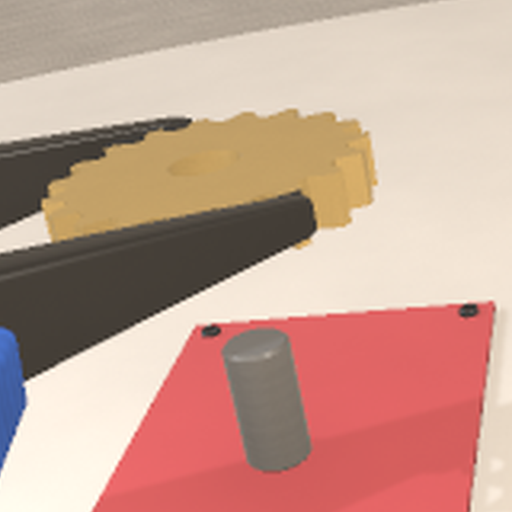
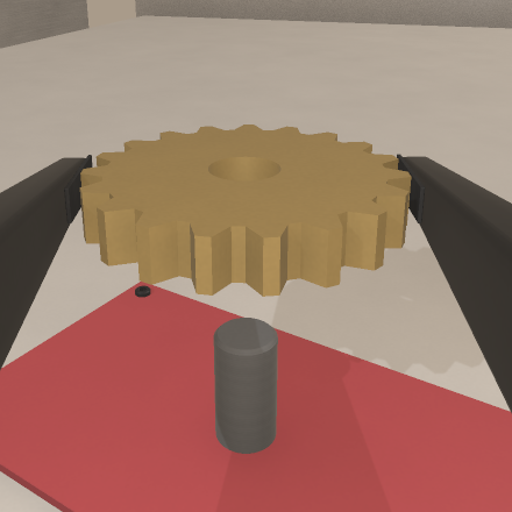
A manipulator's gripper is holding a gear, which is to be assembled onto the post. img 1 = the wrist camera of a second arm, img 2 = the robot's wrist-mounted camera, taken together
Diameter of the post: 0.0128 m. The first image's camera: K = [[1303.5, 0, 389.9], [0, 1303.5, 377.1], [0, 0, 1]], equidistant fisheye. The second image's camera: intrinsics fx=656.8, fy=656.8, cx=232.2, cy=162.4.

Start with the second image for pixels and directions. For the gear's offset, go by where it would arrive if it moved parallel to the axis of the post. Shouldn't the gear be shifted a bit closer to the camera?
No
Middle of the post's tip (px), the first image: (254, 341)
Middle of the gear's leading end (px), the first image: (214, 211)
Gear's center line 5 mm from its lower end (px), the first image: (208, 184)
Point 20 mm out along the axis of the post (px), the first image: (233, 241)
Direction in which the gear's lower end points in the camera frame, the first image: [0.15, 0.87, 0.46]
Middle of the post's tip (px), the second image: (245, 333)
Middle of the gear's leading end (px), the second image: (244, 215)
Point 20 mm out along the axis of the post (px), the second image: (245, 242)
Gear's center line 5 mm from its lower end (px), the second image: (244, 189)
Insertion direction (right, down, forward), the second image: [0.01, 0.95, 0.32]
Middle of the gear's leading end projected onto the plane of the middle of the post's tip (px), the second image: (244, 339)
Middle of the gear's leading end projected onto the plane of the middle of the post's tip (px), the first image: (243, 345)
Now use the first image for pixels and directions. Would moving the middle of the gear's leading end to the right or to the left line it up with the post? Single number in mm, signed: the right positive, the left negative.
+2
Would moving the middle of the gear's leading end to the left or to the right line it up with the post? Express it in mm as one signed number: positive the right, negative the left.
+2
